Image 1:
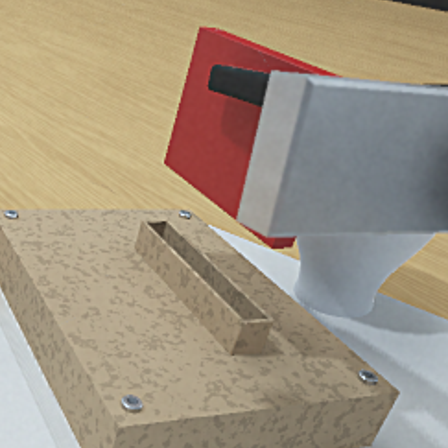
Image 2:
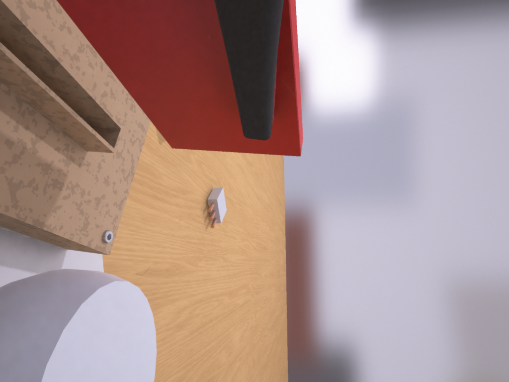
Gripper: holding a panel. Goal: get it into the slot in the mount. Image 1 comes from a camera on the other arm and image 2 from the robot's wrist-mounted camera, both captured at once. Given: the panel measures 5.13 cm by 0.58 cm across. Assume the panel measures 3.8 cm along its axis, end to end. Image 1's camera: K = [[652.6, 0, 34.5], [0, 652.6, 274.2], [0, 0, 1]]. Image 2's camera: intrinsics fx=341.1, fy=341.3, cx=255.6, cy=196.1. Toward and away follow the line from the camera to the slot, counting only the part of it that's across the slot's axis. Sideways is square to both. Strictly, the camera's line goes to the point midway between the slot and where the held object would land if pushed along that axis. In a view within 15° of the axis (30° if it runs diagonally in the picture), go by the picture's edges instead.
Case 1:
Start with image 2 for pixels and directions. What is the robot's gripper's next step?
It's lined up and straight, so guide it straight in.
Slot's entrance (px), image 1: (200, 264)
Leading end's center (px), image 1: (220, 201)
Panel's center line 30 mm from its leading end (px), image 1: (256, 86)
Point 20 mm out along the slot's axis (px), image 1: (221, 197)
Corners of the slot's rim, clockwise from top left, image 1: (146, 221), (166, 221), (268, 318), (243, 320)
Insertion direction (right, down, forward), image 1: [-0.15, 0.86, 0.49]
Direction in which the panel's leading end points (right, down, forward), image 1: [-0.15, 0.86, 0.49]
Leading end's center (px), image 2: (131, 82)
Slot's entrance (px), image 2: (59, 80)
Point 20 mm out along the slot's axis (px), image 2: (135, 82)
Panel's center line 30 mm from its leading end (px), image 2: (259, 85)
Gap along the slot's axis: 19.0 mm
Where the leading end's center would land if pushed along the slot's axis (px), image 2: (60, 80)
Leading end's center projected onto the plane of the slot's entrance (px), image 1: (200, 264)

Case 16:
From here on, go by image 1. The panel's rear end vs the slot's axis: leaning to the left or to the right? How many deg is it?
0 degrees

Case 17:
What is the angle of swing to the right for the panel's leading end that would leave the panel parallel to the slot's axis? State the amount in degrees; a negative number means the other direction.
0
